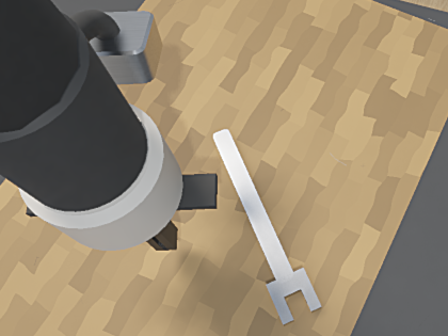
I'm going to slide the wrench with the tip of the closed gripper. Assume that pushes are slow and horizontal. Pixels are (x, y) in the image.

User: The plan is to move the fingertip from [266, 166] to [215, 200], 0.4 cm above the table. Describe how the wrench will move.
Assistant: It slides, and turns counterclockwise by about 25° (seen from above).
